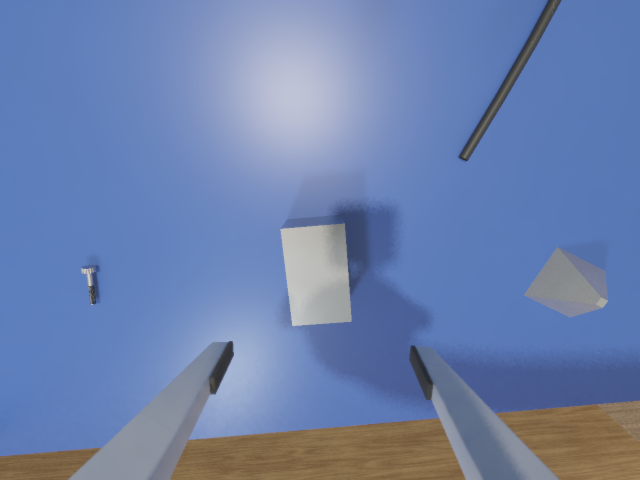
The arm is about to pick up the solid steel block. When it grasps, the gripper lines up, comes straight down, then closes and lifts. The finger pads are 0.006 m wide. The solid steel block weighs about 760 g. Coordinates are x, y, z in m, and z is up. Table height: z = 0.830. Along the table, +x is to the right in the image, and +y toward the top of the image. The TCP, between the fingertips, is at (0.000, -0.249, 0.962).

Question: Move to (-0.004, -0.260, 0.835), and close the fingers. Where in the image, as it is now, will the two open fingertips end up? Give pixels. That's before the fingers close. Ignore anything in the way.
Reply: (277, 263) and (359, 265)

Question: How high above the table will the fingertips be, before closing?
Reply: 0.005 m

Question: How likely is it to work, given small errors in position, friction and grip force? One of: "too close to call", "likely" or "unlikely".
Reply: likely

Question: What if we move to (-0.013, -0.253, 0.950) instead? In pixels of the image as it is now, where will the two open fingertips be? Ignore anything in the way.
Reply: (211, 339) and (368, 343)

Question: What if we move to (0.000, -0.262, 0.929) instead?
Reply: (256, 332) and (388, 335)
